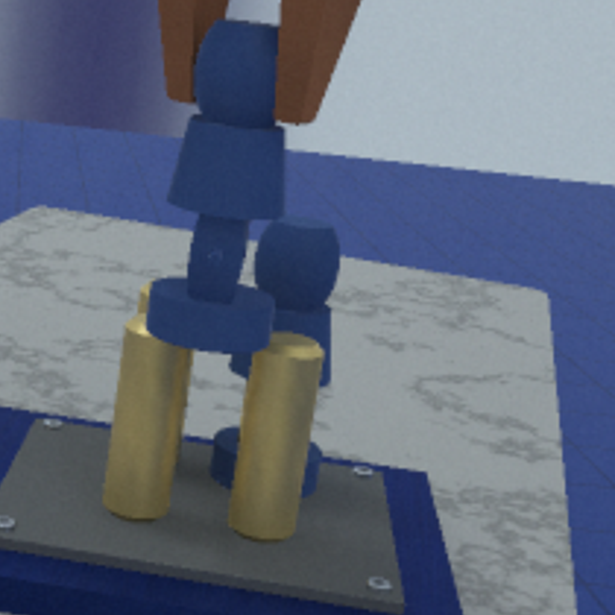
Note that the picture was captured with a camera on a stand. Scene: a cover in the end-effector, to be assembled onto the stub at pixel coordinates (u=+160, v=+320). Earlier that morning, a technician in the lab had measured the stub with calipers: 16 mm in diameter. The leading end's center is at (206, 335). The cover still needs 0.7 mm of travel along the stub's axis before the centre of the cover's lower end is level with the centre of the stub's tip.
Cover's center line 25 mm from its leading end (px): (222, 226)
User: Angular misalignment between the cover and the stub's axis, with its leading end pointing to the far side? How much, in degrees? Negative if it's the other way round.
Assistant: 0
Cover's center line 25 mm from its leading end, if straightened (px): (222, 226)
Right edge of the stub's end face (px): (186, 323)
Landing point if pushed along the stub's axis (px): (206, 338)
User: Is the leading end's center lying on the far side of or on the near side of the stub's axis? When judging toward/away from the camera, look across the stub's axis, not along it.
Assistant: Near side
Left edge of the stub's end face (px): (134, 316)
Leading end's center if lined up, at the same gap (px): (160, 317)
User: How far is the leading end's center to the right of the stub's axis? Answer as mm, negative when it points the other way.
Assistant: 11
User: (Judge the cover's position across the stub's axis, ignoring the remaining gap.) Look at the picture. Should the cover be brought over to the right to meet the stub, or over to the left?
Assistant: left
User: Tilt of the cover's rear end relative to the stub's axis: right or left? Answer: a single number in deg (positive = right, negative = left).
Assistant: 0
